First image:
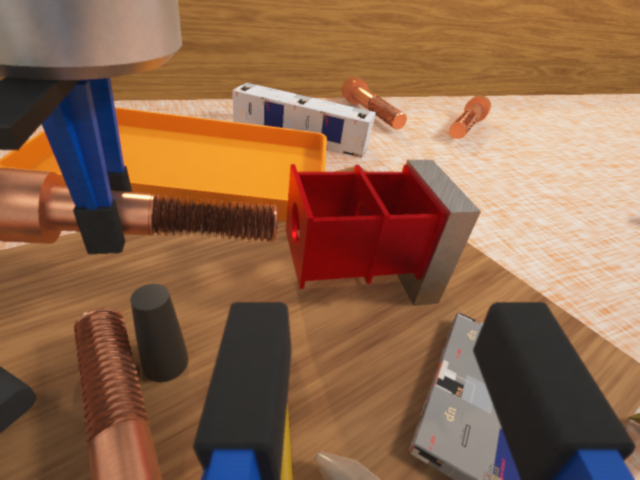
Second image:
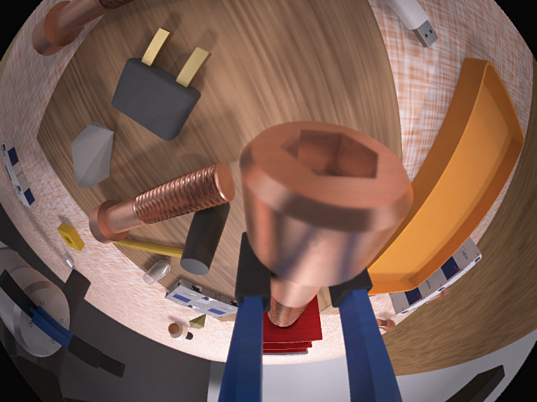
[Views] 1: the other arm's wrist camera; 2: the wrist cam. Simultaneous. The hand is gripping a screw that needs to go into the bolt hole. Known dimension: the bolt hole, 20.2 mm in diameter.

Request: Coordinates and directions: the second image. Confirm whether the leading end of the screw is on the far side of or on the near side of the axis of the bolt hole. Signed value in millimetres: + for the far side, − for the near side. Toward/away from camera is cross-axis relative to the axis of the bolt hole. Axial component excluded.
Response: -2.3
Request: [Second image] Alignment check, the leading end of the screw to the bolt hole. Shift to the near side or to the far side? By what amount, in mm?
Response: Far side, 2.3 mm
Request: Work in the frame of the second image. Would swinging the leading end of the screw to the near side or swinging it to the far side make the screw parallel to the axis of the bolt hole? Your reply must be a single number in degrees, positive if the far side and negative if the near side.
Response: -6
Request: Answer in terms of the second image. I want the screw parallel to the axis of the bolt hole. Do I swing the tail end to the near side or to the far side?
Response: Far side
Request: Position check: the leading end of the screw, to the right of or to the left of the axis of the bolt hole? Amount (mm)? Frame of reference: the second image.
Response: Left, 1.3 mm
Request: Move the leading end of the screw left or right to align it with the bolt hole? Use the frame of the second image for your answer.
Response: Right
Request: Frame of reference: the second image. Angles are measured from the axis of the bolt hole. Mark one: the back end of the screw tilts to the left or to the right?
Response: right
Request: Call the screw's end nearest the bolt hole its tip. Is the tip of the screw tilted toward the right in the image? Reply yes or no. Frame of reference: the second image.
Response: no
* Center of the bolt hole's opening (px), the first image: (295,223)
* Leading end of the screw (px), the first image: (274,223)
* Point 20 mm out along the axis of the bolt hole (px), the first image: (257,224)
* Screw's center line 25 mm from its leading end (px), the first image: (224,219)
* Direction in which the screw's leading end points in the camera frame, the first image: [0.95, 0.05, 0.31]
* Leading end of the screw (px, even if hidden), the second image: (282,313)
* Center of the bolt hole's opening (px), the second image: (284,315)
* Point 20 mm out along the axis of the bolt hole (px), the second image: (286,306)
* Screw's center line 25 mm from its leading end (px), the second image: (286,304)
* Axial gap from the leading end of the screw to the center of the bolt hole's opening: 11.4 mm
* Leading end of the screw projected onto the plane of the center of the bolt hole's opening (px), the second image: (281,317)
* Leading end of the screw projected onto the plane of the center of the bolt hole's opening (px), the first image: (296,222)
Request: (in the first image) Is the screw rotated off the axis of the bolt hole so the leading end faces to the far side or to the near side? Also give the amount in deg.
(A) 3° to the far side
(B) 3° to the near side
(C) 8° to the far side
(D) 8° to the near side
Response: A
